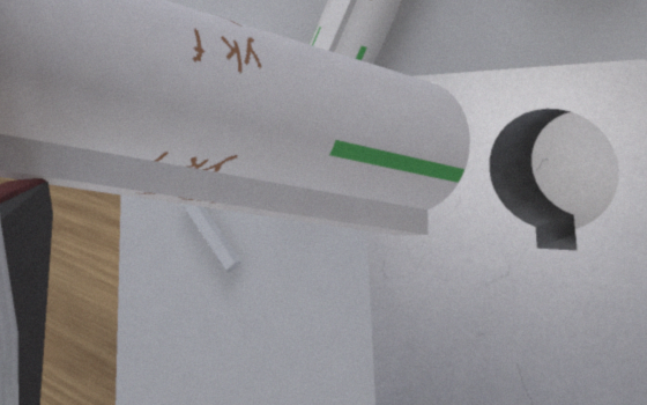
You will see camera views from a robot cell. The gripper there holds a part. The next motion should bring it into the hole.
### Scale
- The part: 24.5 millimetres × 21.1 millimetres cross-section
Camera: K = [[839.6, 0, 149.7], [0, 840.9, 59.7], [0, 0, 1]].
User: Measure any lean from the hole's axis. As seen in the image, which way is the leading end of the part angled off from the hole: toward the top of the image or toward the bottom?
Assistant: bottom

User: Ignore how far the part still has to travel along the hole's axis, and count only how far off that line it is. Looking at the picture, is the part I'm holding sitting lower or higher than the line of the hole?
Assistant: higher

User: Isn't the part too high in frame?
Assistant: Yes

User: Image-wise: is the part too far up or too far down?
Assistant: Too far up

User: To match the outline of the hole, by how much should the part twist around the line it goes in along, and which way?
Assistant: Clockwise, 4.2°.

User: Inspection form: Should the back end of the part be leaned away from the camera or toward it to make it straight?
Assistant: The back end should be leaned 13.8° toward the camera.

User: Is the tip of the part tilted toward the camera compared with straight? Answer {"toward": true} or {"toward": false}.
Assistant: {"toward": true}

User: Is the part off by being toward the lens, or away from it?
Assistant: Away from the lens, 9.3 mm.
